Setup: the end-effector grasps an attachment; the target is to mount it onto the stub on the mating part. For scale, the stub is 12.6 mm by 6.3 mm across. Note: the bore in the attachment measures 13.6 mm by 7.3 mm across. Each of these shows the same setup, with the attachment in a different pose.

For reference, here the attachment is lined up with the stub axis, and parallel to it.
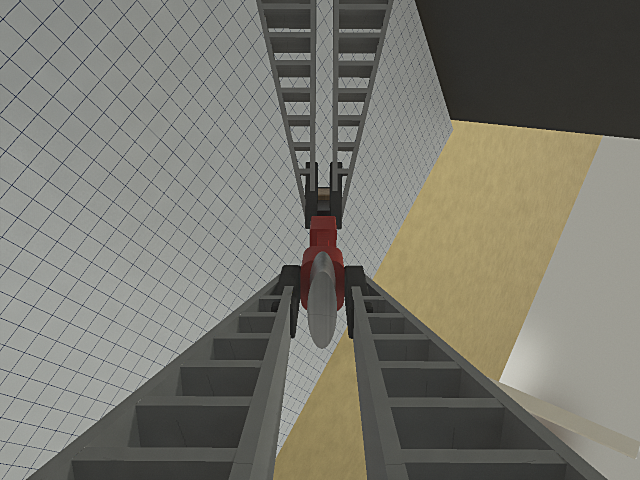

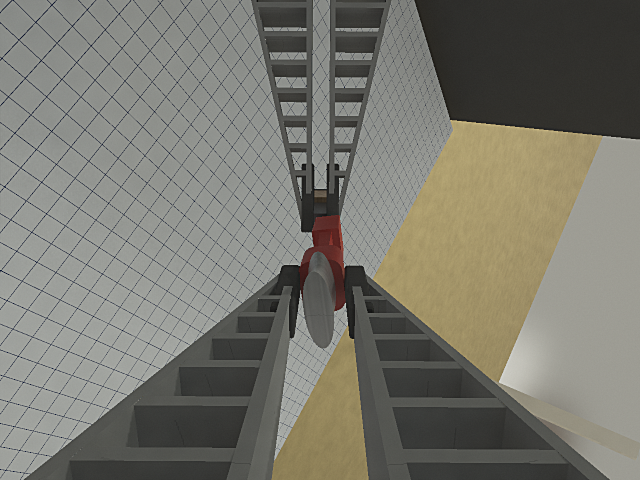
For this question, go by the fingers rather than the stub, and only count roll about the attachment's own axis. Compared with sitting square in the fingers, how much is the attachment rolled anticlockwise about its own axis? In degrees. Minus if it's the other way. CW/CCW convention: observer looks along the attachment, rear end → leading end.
+7
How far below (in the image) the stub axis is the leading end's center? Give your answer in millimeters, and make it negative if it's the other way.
-0.3
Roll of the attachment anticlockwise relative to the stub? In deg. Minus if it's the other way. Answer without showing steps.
+7
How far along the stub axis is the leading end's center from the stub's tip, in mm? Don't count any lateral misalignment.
Unclear from nearly end-on: about 12 to 36 mm. A side view would settle it.

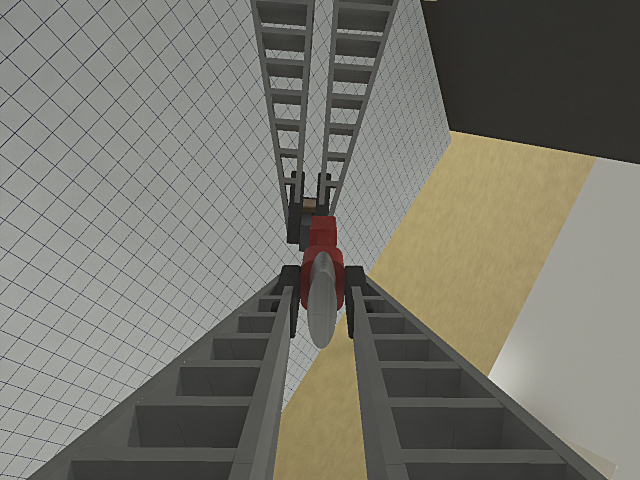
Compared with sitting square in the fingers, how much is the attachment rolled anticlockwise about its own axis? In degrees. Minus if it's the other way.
-1
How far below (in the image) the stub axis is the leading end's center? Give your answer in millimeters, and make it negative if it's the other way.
-2.4
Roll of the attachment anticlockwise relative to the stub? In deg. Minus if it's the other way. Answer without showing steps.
+3
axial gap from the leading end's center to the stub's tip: 0.9 mm

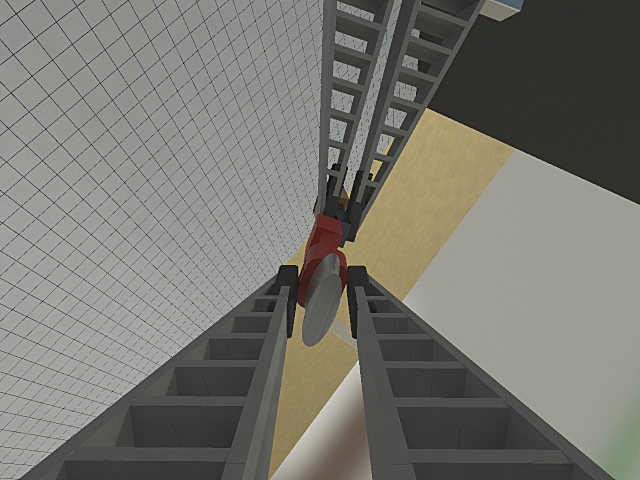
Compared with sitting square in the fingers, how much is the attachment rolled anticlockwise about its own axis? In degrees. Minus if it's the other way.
-20
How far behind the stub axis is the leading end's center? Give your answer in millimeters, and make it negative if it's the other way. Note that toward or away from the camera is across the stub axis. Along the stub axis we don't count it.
-5.2
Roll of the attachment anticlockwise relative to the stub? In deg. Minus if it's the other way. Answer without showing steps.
-3
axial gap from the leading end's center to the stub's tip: 5.0 mm

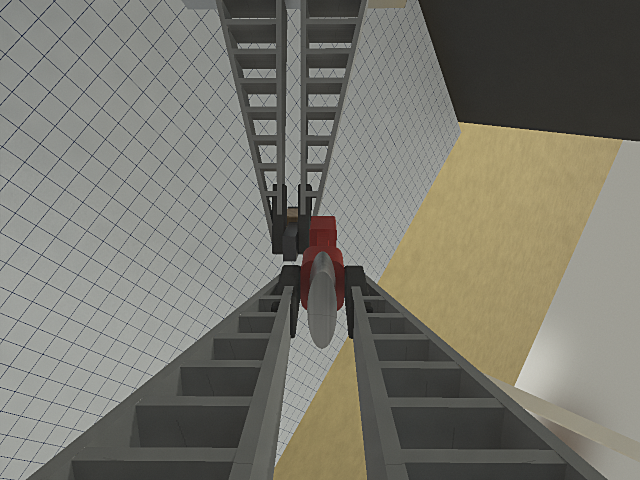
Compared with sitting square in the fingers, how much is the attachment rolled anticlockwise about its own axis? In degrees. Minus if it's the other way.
0
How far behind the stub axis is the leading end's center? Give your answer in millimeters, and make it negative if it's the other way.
-13.4
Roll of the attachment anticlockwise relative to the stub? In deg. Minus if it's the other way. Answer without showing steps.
0
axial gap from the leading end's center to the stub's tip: 7.4 mm

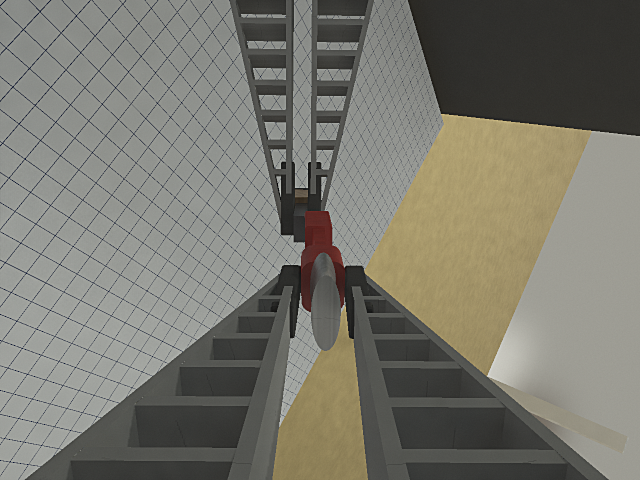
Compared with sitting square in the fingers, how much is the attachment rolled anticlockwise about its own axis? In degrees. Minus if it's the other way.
0
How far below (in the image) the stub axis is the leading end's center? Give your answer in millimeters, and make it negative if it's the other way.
-0.2
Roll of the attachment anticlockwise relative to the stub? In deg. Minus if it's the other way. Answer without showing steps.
0
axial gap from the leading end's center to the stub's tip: 1.2 mm
